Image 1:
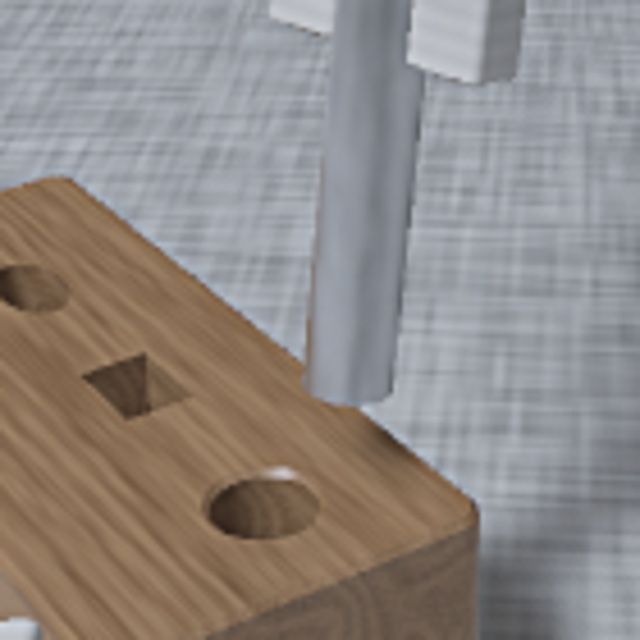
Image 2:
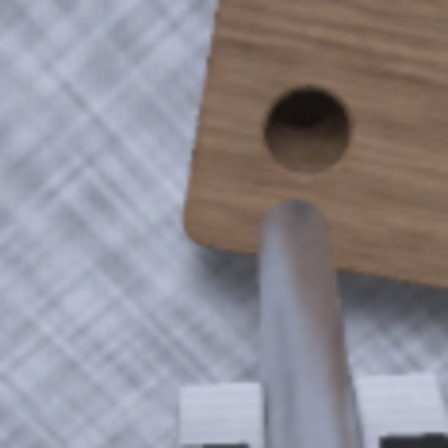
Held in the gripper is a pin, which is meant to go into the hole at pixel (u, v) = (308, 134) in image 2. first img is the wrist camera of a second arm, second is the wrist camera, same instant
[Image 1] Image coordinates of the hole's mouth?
(264,503)

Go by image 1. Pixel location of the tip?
(347,385)

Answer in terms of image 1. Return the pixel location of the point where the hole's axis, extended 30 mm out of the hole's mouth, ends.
(253,274)

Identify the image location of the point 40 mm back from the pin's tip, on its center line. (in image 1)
(380,49)

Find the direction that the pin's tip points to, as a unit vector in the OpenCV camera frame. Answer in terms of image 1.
[-0.12, 0.85, 0.52]

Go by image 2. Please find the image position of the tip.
(293,232)

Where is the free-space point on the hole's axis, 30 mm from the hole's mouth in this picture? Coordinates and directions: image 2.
(319,195)

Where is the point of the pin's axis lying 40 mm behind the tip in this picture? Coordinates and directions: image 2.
(308,393)

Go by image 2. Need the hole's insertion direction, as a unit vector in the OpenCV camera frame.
[-0.03, -0.45, 0.89]

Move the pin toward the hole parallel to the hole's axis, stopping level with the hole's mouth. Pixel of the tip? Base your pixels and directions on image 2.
(290,206)

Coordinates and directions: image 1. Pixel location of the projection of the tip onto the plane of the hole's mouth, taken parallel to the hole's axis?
(349,472)

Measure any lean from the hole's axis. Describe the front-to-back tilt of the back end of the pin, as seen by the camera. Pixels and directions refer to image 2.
Leaning away from the camera

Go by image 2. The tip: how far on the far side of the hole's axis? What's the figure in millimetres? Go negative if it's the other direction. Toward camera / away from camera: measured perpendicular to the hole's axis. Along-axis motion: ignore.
+11

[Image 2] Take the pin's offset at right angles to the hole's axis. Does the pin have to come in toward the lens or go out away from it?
in

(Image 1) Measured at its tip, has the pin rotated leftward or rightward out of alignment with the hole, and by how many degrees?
Leftward, 6°

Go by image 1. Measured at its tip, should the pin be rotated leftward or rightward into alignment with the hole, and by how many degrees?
Rightward, 6°

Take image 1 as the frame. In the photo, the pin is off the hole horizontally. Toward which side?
The right side

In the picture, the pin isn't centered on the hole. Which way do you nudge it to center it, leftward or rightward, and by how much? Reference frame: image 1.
Leftward, 10 mm
